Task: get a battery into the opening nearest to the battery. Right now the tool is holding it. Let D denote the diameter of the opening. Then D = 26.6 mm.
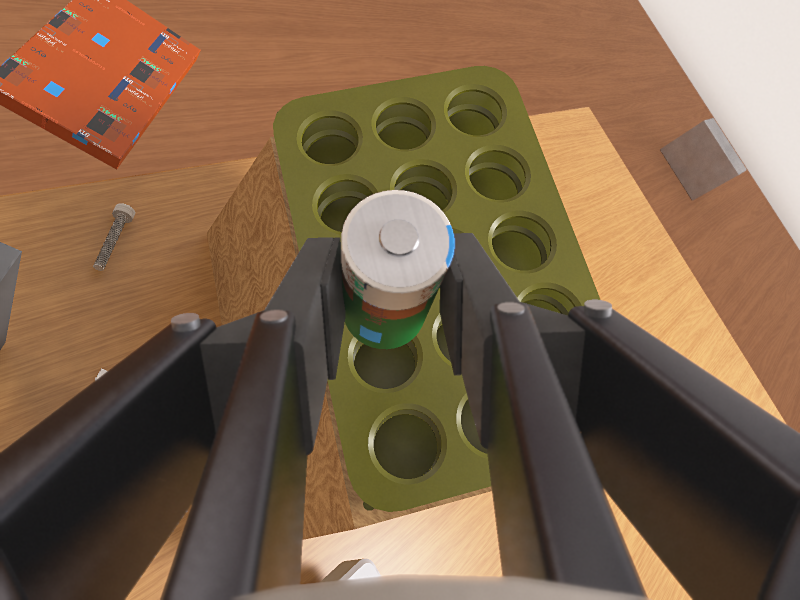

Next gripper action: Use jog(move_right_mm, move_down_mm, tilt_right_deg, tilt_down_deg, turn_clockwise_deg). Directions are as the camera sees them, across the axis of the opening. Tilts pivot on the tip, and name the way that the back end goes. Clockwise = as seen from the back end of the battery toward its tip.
jog(1.6, 1.0, -3, 0, 0)
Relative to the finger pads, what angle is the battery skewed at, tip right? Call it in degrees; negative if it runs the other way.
-5.2
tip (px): [384, 309]
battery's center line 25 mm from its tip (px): [390, 279]
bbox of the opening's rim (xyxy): [352, 324, 417, 387]
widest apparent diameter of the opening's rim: 65 px
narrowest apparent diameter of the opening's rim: 63 px
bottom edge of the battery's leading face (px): [383, 349]
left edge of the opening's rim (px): [352, 355]
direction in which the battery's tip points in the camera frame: [-0.09, 0.33, 0.94]
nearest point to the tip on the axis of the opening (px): [389, 312]
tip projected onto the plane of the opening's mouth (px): [381, 353]
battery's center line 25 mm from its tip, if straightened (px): [386, 279]
